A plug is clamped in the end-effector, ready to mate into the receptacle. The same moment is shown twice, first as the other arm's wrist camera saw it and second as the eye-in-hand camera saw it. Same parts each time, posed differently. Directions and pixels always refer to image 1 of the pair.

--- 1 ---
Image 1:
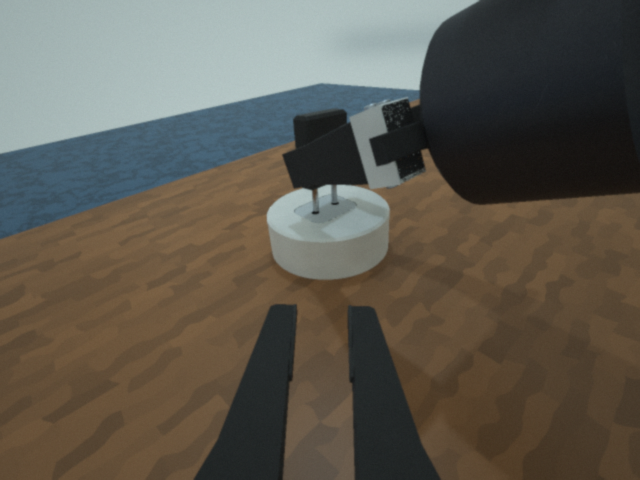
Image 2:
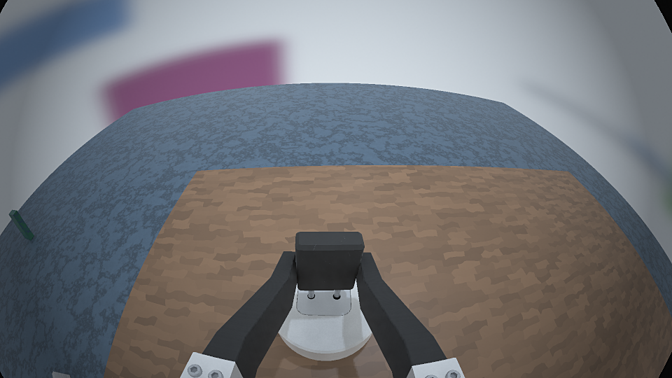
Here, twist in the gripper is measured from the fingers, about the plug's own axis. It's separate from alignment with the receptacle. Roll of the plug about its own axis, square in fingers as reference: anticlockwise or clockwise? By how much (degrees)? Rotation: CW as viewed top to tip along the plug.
4.7° anticlockwise
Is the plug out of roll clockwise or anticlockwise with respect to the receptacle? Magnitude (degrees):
4.6° anticlockwise
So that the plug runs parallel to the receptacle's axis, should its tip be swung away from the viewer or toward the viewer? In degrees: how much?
4.8° away
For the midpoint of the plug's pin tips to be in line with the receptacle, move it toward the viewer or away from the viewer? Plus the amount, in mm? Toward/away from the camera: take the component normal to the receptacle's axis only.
0.1 mm away
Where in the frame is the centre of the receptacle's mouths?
[325, 207]
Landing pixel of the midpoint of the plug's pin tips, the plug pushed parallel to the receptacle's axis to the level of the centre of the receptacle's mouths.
[325, 207]

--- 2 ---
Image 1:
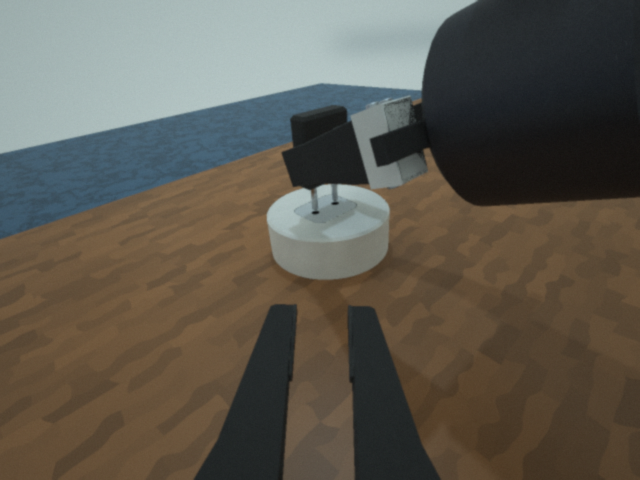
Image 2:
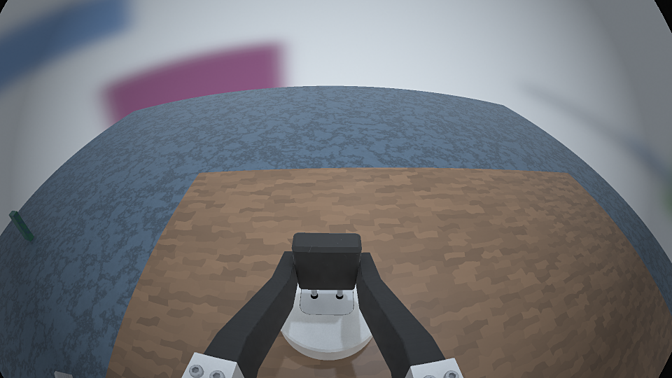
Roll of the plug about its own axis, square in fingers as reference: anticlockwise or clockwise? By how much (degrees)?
0.0°
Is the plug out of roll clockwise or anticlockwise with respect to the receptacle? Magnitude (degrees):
0.0°
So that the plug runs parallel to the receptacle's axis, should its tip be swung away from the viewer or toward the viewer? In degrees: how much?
0.0°
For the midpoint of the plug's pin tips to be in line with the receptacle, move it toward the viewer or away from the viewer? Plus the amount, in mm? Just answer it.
0.0 mm
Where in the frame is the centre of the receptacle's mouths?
[325, 207]
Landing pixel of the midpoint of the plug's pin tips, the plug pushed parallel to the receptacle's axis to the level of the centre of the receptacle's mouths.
[325, 207]
